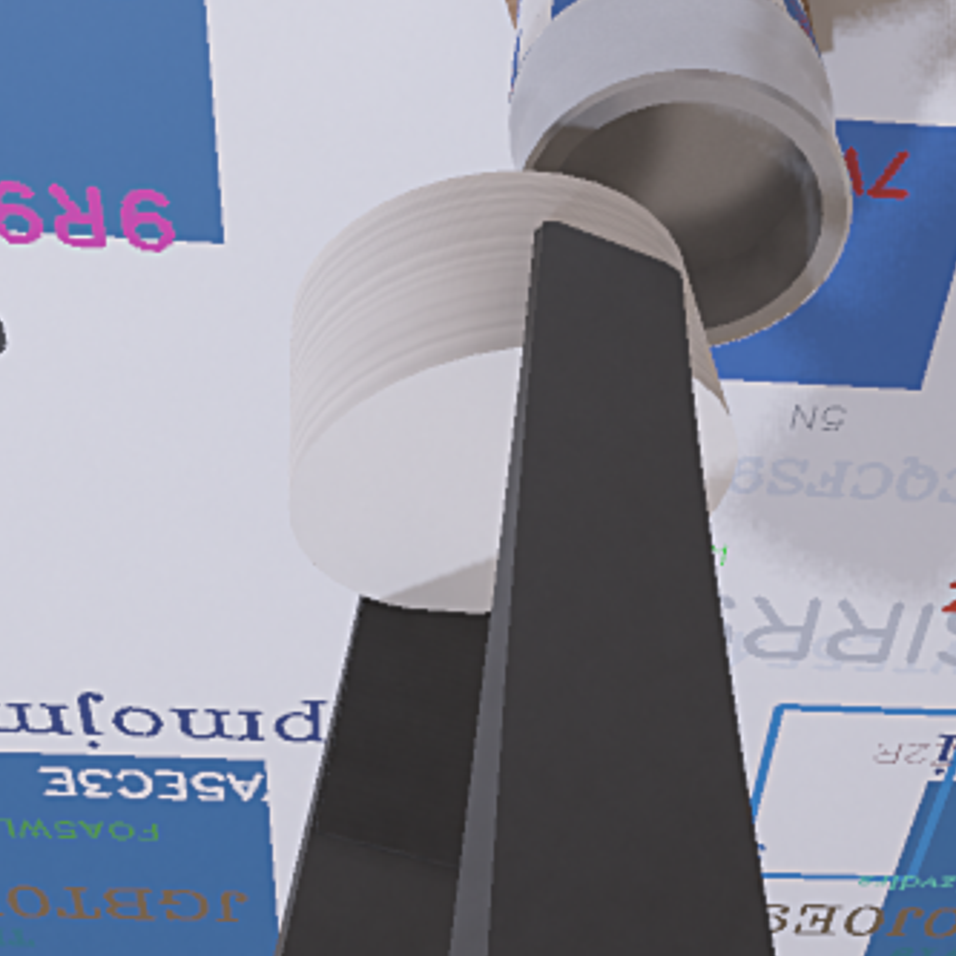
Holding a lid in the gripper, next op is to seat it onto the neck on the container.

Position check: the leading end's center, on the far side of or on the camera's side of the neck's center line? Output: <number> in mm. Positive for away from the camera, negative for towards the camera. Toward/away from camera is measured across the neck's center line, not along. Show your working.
Leading end at [494, 315], neck at [683, 223]
Gap along the axis ≈ 10.6 mm
Pushed straight on, it lands at [498, 264]
Its miss has a component of 38.1 px away from the camera
Scale that way ≈ 6.2 px/mm
Offset = 38.1 / 6.2 = 6.1 mm
So: 6.1
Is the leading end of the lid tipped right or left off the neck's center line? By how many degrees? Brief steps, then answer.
Leading end at [494, 315]
10 mm back along its center line: [503, 378]
If it were straight, that would be at [489, 369]
The difference has a component of 13.1 px right
At about 8.44 px/mm, that's 13.1 / 8.44 = 1.6 mm
Its back end leans asin(1.6 / 10) = 9° that way, so its leading end points left
So: 9 degrees left
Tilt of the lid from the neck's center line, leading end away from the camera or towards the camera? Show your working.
If it were straight, the lid would be seen about 39° from end-on
It's seen about 49° from end-on
Its back end leans 49 - 39 = 10° away from the camera, so its leading end points towards the camera
So: towards
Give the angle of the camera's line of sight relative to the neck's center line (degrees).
35
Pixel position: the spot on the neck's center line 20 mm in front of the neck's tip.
[696, 321]
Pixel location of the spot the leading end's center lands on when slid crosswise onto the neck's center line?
[689, 272]
